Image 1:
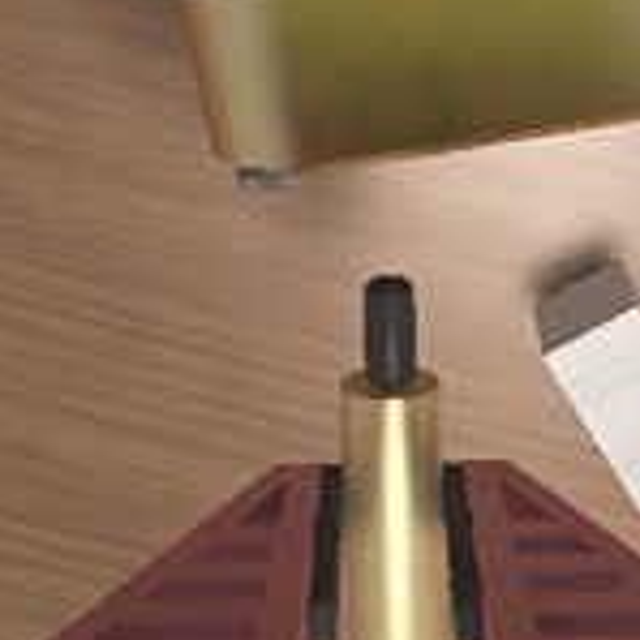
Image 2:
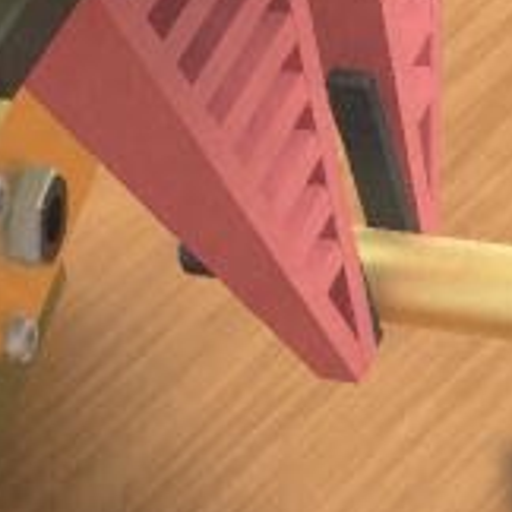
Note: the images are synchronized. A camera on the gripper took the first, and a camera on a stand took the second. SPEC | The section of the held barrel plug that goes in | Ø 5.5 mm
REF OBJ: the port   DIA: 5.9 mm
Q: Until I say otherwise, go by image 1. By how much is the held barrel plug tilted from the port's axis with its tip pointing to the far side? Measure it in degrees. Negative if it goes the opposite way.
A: 9
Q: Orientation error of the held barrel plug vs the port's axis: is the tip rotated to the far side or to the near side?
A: far side
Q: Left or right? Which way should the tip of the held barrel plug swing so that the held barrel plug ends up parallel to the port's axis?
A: left
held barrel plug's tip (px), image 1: (388, 279)
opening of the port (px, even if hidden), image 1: (374, 135)
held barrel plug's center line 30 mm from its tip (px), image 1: (393, 557)
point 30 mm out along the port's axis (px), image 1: (424, 397)
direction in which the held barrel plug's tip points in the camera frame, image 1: [-0.02, -1.00, -0.08]
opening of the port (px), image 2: (53, 219)
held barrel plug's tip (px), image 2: (185, 250)
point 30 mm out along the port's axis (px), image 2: (304, 252)
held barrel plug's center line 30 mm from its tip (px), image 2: (423, 281)
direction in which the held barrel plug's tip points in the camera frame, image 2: [-0.93, -0.11, 0.34]
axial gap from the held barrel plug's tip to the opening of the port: 16 mm
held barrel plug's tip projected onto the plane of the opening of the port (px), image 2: (51, 232)
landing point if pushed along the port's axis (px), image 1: (361, 134)
